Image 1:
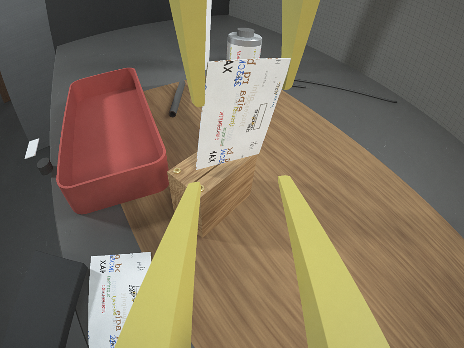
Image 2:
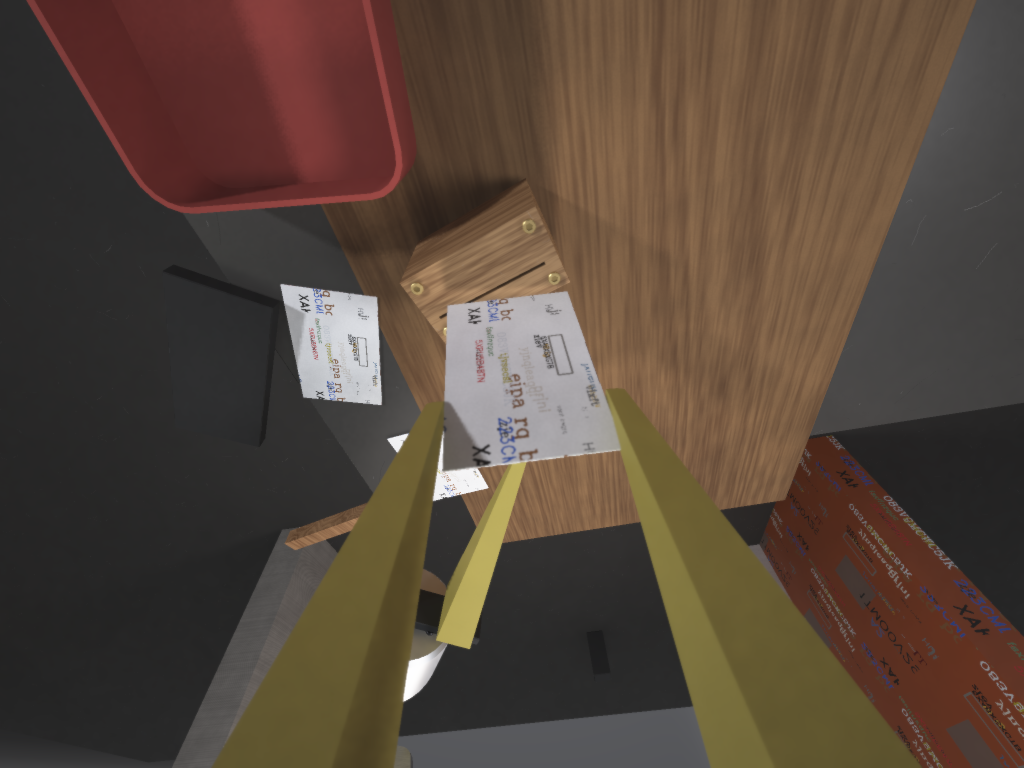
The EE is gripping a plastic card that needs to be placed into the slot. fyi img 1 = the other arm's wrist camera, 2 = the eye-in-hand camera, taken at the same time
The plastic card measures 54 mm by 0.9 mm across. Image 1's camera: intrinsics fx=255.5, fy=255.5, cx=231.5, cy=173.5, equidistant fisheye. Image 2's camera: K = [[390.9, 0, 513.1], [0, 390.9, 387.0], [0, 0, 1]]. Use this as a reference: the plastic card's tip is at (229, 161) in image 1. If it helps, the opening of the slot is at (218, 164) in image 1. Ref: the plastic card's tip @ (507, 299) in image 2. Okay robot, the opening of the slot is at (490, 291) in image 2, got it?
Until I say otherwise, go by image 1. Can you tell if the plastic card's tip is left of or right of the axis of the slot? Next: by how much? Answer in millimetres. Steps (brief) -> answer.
Tip at (229, 161), slot at (218, 164)
Gap along the axis ≈ 3.2 mm
Pushed straight in, it lands at (228, 164)
Its miss has a component of 10.3 px right
Scale that way ≈ 1.29 px/mm
Offset = 10.3 / 1.29 = 8.0 mm
So: 8.0 mm right
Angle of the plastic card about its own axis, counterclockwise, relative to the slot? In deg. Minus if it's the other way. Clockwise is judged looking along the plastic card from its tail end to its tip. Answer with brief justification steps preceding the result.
Across its tip, its midline runs from (197, 169) to (257, 153)
Matched to the slot, that would run from (205, 178) to (249, 145)
So it's rolled about 23° clockwise
So: -23
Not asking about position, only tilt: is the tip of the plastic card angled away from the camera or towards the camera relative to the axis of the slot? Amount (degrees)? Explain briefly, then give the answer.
Tip at (229, 161)
50 mm back along its center line: (241, 109)
If it were straight, that would be at (233, 104)
The difference has a component of 3.8 px towards the camera
At about 0.79 px/mm, that's 3.8 / 0.79 = 4.8 mm
Its tail end leans asin(4.8 / 50) = 6° that way, so its tip points away from the camera
So: 6° away
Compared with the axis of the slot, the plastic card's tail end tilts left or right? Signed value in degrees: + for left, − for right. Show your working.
Tip at (229, 161)
50 mm back along its center line: (241, 109)
If it were straight, that would be at (233, 104)
The difference has a component of 8.0 px right
At about 1.57 px/mm, that's 8.0 / 1.57 = 5.1 mm
Its tail end leans asin(5.1 / 50) = 6° that way, so its tip points left
So: -6
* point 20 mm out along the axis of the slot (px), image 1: (219, 144)
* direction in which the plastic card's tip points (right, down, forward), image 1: [-0.16, 0.62, 0.77]
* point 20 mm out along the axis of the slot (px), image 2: (490, 312)
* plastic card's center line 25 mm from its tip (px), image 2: (513, 333)
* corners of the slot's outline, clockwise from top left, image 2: (440, 315), (542, 262), (543, 265), (442, 318)
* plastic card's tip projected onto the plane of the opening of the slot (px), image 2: (507, 295)
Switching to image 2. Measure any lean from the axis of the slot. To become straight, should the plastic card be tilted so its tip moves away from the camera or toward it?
It should be tilted so its tip moves away from the camera.
